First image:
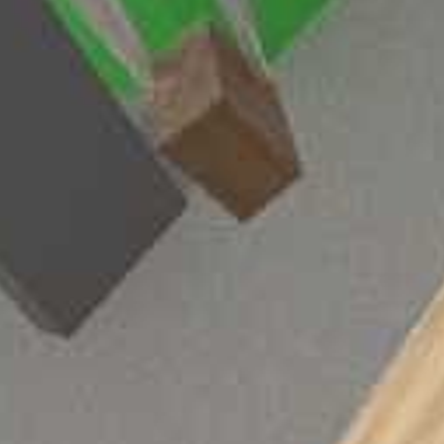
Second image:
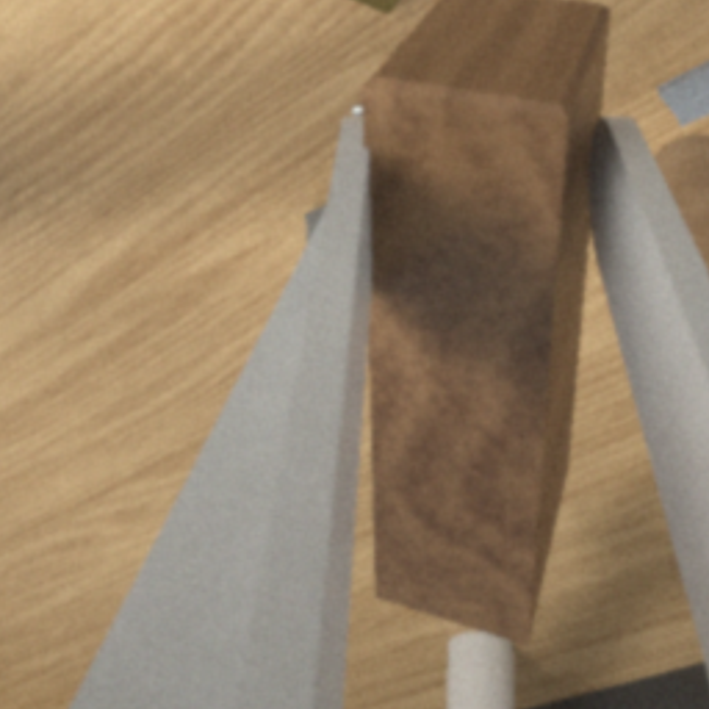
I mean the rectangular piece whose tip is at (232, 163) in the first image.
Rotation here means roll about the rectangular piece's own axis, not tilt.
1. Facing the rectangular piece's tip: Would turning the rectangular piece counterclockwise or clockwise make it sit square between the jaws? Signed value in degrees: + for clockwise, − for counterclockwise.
+18
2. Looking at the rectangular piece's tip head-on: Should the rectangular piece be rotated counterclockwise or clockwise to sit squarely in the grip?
clockwise
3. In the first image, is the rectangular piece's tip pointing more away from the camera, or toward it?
toward
